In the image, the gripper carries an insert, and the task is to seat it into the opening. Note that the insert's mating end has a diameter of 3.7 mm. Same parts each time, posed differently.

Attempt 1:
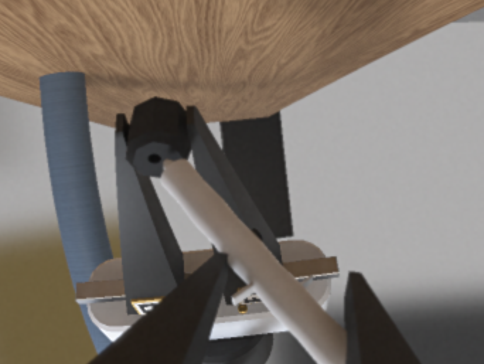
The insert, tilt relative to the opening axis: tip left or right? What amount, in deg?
32° left

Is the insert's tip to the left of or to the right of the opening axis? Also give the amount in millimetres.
3.4 mm right

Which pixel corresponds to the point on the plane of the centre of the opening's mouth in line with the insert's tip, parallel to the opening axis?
(166, 156)

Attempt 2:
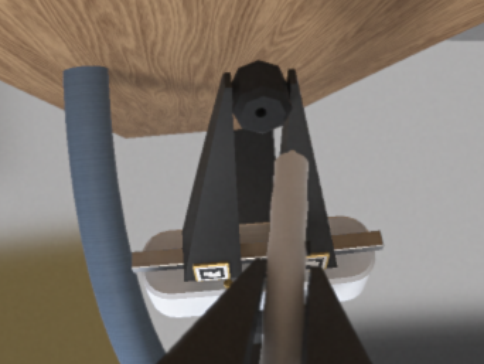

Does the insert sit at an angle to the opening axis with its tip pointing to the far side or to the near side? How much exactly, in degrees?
1° to the far side

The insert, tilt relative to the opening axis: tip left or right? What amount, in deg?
10° right

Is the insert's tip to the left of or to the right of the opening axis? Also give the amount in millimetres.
7.5 mm right

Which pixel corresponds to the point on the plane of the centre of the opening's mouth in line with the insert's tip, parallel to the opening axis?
(284, 112)
